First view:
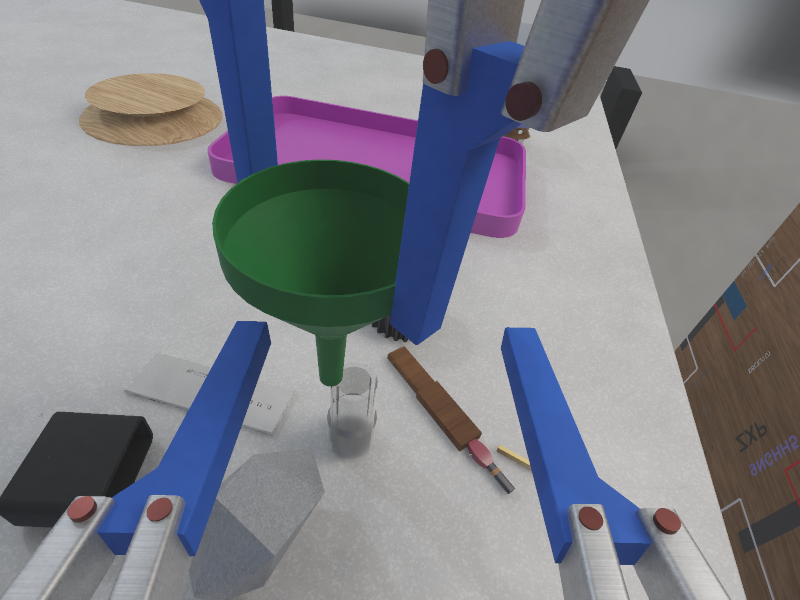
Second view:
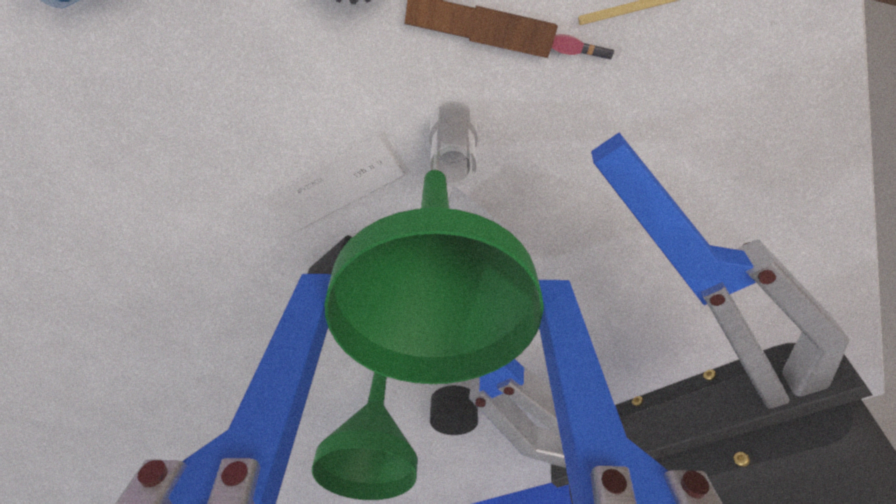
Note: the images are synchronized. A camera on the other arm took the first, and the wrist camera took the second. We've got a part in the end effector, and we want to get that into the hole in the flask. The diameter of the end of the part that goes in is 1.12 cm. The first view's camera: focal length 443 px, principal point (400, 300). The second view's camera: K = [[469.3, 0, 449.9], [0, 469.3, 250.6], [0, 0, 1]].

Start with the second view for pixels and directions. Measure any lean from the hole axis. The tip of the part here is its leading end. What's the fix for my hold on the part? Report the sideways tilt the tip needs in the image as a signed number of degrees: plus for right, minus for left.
2°
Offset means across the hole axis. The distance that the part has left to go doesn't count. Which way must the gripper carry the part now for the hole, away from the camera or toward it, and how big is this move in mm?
Toward the camera, 5.8 mm.
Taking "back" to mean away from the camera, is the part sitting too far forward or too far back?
too far back
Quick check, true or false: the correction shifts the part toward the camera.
True
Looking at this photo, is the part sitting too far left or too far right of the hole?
It's sitting too far left.
